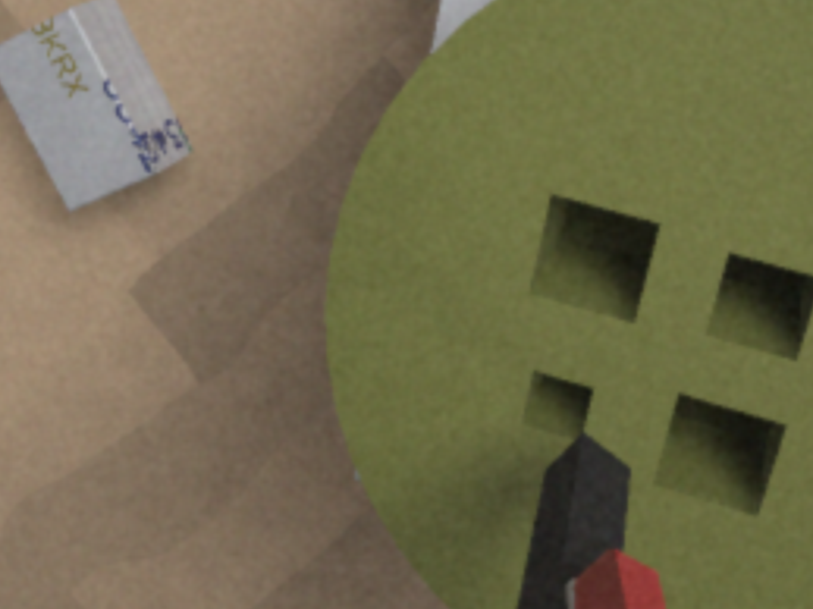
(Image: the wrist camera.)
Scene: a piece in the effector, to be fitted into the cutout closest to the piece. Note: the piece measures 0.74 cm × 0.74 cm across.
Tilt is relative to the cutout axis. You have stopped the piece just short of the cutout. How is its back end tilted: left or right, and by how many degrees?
Right, 6°
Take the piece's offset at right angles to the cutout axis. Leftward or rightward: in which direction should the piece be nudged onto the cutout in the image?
Leftward
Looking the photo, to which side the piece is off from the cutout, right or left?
Right
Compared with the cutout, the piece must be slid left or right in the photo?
Left
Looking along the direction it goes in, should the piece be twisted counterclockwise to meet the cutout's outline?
Yes.
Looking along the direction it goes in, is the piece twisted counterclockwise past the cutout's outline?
No.
